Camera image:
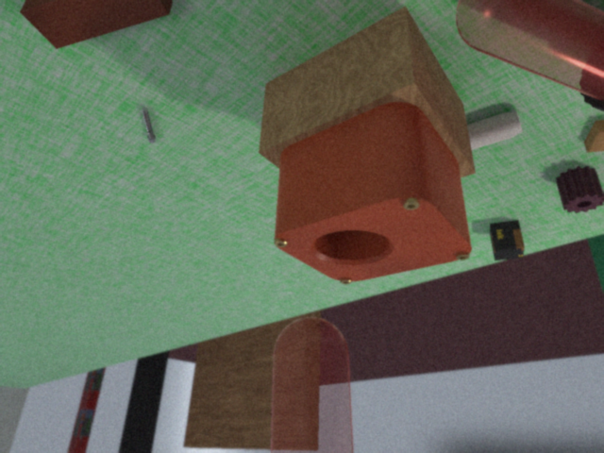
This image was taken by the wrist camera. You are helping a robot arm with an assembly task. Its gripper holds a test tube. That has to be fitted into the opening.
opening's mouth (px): [351, 249]
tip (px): [310, 319]
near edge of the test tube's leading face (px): [310, 317]
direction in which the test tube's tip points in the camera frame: [0.00, -0.88, 0.47]
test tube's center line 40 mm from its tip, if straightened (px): [307, 433]
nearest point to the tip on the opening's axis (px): [353, 320]
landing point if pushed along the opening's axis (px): [312, 248]
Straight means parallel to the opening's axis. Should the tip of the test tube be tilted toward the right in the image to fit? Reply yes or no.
yes
